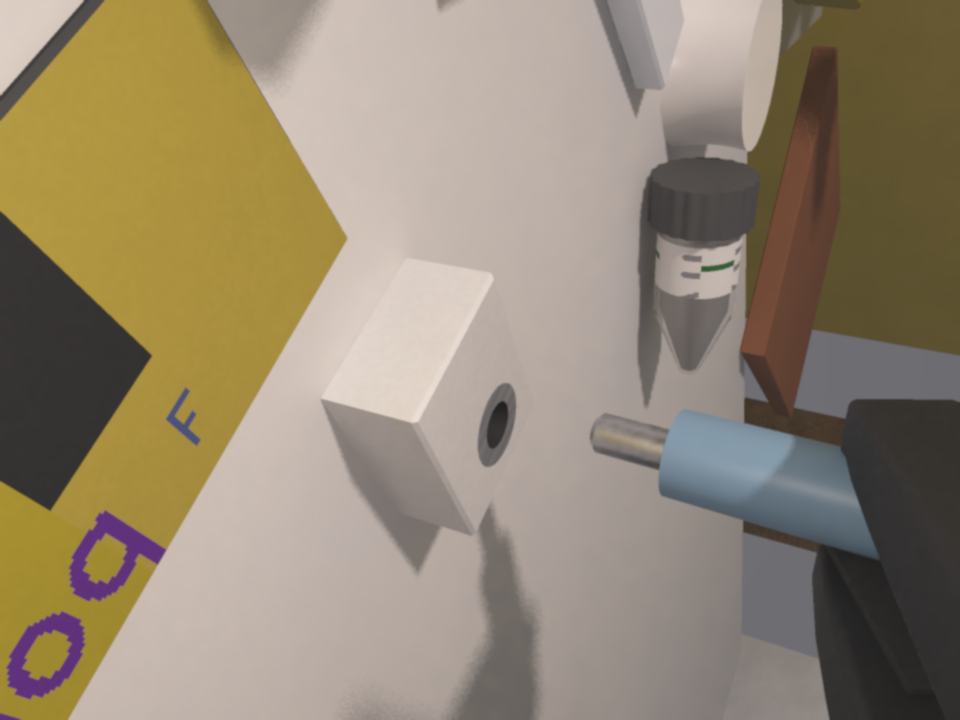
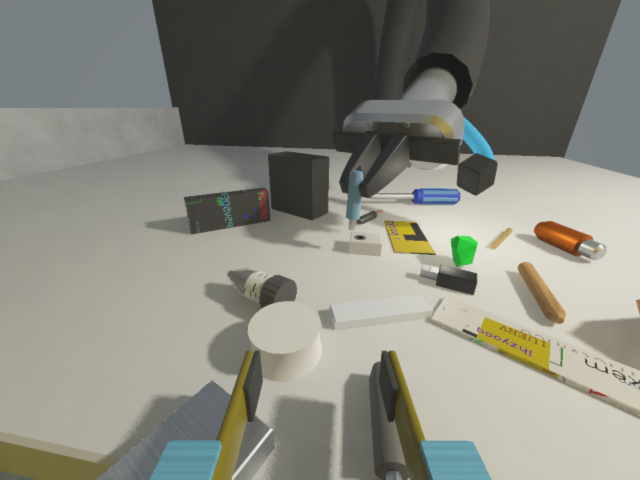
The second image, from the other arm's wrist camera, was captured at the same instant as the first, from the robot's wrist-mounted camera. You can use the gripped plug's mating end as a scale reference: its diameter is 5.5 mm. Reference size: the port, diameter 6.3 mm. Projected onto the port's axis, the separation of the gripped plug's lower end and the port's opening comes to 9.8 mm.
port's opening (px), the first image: [497, 424]
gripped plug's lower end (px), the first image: [595, 431]
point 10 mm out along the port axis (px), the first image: [570, 443]
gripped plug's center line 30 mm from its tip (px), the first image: [829, 494]
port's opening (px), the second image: [360, 237]
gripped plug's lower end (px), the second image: [351, 229]
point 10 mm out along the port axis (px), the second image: [360, 227]
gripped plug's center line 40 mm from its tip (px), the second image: [356, 183]
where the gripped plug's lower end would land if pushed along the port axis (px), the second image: [350, 240]
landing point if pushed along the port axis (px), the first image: [529, 414]
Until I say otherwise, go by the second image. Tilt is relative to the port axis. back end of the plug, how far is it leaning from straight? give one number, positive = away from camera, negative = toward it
+3°
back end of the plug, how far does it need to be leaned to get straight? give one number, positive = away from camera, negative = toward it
-3°
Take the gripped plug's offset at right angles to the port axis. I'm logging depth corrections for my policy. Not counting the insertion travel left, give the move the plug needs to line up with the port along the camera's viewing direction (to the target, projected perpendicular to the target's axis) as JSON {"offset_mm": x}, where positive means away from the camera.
{"offset_mm": 6.7}
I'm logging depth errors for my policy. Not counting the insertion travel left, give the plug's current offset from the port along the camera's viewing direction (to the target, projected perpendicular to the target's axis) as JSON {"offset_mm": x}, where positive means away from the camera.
{"offset_mm": -6.7}
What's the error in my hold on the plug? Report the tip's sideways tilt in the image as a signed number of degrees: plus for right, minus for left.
-2°
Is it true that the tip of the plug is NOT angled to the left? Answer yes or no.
no
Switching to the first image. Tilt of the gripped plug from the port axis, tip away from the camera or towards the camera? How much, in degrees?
away, 3 deg
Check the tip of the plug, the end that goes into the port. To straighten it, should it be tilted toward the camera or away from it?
Toward the camera
